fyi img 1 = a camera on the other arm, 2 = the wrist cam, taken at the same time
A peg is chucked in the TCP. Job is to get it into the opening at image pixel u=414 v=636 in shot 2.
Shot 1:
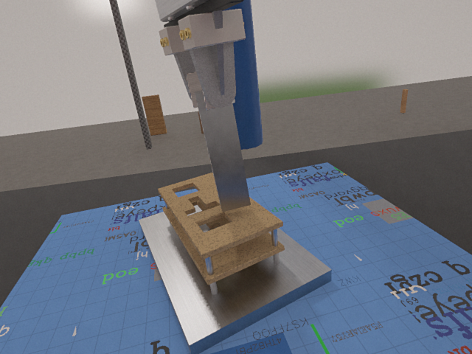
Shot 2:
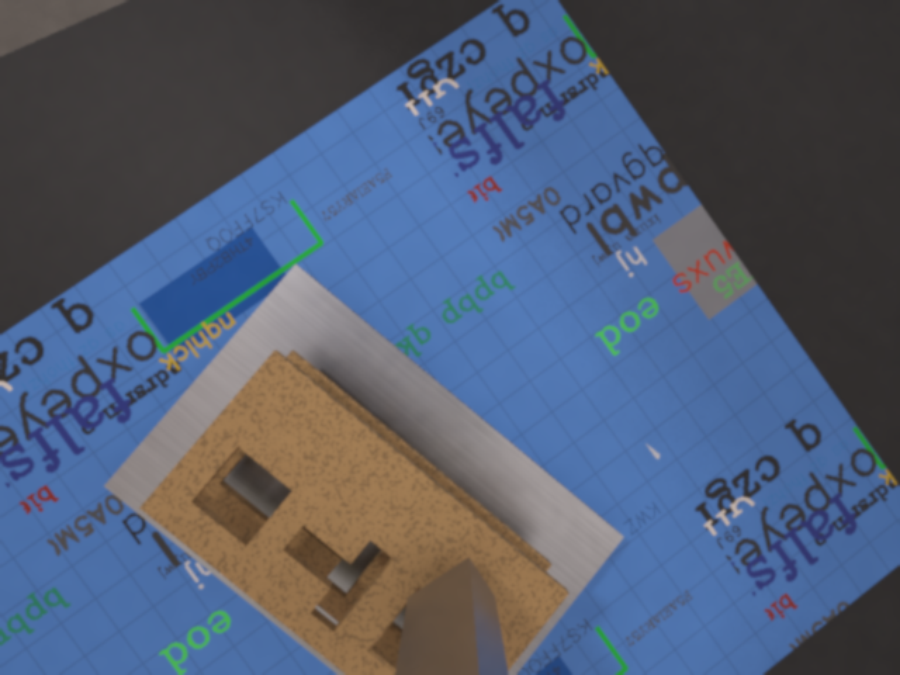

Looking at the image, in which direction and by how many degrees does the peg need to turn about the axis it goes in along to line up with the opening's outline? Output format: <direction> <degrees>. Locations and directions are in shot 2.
counterclockwise 16.8
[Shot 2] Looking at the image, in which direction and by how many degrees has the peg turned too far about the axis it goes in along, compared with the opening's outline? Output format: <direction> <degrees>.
clockwise 16.8
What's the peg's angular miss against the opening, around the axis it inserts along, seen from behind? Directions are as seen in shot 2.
16.8 degrees clockwise
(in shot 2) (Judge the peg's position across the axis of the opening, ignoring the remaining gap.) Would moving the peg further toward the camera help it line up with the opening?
No
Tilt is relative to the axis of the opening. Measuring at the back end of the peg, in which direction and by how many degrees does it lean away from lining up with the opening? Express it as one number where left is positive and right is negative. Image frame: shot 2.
+3.3°
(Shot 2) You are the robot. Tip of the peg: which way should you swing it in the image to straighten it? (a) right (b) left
b
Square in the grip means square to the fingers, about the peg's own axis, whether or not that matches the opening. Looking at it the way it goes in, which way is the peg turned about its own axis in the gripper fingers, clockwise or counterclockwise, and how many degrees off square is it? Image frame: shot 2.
20.8° clockwise
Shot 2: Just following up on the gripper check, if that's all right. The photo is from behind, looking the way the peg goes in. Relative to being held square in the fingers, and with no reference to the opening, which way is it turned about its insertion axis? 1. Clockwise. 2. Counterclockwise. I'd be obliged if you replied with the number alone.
1
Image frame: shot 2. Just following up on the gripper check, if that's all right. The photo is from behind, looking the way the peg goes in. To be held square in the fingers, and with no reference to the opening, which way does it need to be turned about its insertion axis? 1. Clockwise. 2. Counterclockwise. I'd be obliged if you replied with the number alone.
2
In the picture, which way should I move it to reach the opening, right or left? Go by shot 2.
left
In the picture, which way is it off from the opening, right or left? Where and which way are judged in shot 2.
right
